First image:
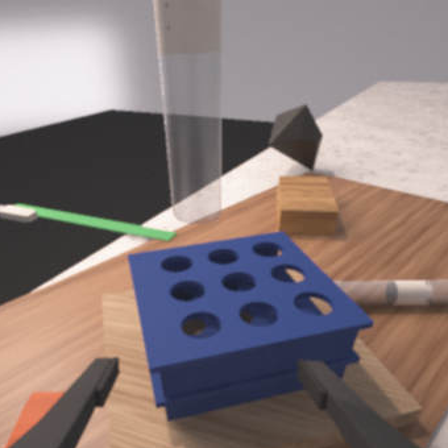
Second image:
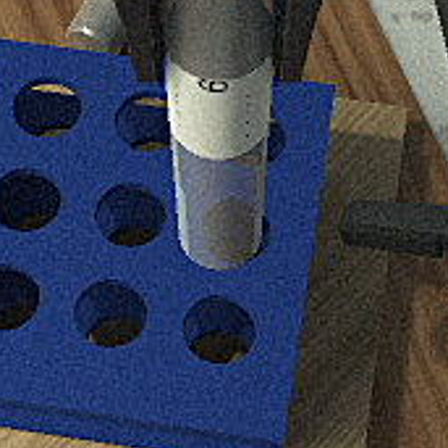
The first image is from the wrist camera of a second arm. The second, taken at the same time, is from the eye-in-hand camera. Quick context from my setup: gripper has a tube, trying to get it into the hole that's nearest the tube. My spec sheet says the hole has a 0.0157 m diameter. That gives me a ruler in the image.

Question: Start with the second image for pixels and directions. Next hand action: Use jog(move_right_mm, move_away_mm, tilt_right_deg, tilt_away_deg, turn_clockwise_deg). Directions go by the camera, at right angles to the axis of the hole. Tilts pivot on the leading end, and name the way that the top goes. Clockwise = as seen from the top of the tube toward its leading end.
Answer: jog(-0.1, -0.2, 0, 0, 0)
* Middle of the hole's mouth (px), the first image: [201, 324]
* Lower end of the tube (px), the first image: [197, 214]
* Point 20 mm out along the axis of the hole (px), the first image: [199, 281]
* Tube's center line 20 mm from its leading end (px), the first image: [194, 142]
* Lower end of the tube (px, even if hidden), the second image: [220, 234]
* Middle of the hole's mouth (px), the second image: [219, 329]
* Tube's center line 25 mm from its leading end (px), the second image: [219, 163]
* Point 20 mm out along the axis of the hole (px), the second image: [219, 290]
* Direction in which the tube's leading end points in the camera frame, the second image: [0.01, 0.30, 0.96]
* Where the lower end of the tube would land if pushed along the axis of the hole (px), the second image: [220, 328]
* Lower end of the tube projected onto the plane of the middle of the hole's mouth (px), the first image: [201, 324]
